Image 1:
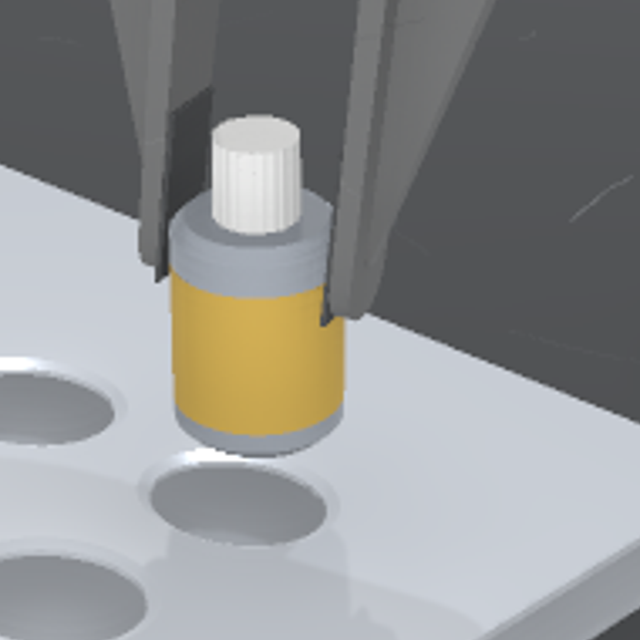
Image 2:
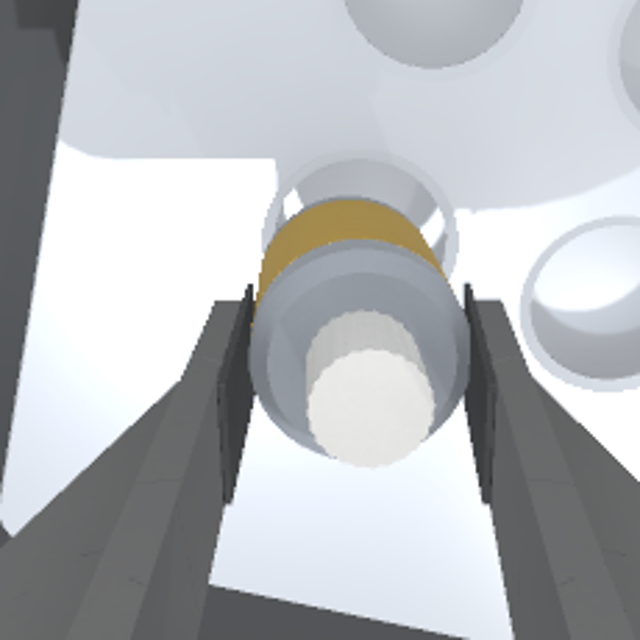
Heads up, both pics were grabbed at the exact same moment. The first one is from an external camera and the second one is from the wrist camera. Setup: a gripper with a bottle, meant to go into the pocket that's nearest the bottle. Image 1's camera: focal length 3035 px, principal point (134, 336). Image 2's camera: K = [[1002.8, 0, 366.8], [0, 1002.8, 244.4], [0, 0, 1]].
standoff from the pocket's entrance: 12.4 mm
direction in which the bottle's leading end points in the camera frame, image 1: [0.03, 0.87, 0.49]
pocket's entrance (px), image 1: (238, 496)
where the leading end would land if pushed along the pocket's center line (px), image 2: (348, 247)
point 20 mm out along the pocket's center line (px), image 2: (359, 297)
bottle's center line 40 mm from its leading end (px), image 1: (256, 168)
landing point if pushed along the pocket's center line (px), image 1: (250, 498)
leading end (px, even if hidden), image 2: (347, 279)
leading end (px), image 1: (259, 421)
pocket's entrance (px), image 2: (360, 244)
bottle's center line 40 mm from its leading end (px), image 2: (367, 389)
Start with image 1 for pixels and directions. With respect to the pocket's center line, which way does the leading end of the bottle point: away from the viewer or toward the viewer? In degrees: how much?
away, 5°
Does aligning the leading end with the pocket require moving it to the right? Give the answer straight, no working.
no
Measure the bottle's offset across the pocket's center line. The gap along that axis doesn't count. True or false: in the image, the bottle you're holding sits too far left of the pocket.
False
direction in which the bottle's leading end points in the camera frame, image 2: [-0.07, -0.24, 0.97]
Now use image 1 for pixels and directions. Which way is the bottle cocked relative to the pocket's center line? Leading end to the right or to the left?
right
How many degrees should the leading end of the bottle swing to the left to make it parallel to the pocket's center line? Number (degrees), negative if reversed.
6
